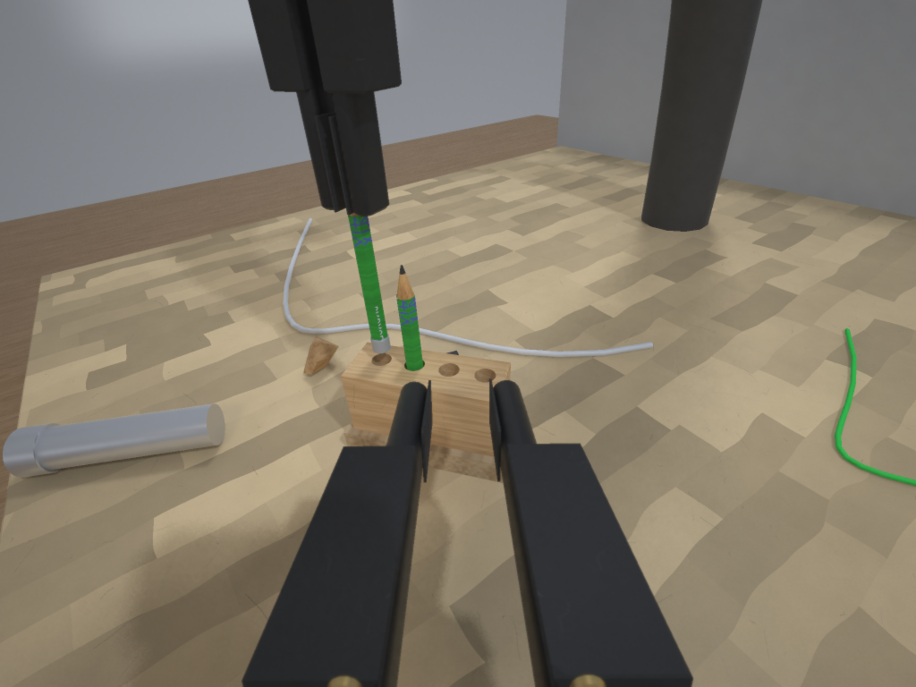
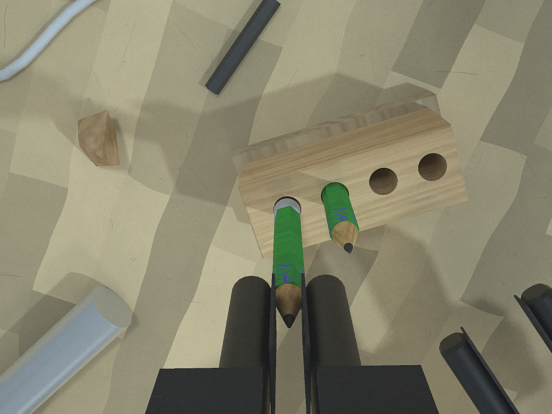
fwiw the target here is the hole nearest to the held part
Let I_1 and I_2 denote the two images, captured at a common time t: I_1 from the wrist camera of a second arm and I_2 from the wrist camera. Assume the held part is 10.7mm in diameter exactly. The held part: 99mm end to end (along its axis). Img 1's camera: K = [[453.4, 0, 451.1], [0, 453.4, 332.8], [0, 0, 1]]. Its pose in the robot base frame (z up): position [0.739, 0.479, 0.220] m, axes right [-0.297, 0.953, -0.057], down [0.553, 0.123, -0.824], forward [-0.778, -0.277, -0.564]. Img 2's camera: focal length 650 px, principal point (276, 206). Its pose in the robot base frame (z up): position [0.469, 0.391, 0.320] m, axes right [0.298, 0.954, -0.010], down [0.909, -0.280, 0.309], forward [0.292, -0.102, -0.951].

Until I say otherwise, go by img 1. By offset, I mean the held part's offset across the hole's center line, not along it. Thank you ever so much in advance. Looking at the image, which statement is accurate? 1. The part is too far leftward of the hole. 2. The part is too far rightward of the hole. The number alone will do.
2
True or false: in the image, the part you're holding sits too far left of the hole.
False
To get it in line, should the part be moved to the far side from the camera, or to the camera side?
To the camera side, 1.4 mm.
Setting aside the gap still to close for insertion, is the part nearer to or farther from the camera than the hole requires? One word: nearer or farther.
farther
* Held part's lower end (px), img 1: (381, 349)
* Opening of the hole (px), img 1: (381, 359)
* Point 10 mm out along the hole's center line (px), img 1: (379, 345)
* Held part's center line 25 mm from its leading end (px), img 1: (375, 313)
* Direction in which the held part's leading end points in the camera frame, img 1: [0.06, 0.82, 0.56]
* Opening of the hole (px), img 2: (287, 209)
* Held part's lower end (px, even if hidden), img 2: (287, 210)
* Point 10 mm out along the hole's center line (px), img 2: (287, 217)
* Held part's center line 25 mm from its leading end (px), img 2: (287, 230)
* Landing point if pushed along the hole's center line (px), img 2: (286, 205)
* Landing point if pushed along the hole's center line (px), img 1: (383, 357)
